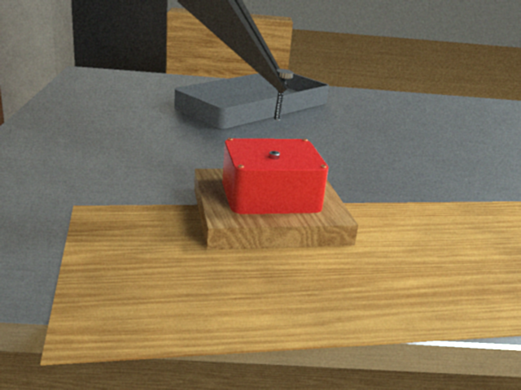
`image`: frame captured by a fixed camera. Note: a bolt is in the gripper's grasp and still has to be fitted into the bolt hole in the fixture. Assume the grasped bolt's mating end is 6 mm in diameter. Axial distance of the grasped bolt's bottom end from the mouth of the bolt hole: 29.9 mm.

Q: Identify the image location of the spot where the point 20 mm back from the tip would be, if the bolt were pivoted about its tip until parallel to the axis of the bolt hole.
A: [279, 96]

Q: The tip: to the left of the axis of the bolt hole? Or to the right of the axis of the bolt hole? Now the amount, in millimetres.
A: 1 mm left

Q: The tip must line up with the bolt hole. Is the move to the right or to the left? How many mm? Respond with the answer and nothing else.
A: 1 mm right

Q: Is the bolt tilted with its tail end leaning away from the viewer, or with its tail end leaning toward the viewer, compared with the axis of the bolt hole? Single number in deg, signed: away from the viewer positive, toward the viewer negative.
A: 0

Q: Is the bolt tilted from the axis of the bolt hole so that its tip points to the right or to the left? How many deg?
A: 4° left

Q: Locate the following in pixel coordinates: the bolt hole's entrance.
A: [274, 152]

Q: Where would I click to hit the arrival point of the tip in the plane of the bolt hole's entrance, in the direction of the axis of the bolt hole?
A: [273, 151]

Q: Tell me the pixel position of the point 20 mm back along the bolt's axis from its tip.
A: [280, 97]

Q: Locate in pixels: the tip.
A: [276, 119]

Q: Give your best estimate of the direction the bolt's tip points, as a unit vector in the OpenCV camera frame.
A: [-0.15, 0.88, 0.44]

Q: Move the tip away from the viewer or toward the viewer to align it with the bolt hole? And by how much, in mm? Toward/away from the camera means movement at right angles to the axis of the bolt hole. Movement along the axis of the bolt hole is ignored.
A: Hard to tell from this view: somewhere between 9 mm toward and 2 mm away. A closer look or another angle would help.
